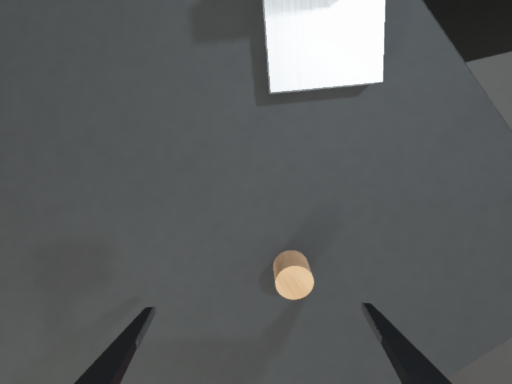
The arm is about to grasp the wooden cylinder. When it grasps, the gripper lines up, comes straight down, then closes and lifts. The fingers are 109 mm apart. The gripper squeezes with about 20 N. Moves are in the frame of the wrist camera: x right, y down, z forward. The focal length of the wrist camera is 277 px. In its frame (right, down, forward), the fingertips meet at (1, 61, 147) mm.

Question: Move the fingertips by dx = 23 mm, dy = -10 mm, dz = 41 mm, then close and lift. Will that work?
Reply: Yes.

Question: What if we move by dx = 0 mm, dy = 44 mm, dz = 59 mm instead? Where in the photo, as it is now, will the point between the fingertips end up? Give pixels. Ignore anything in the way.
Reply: (257, 333)

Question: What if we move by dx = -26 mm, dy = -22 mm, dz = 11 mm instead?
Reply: (211, 261)
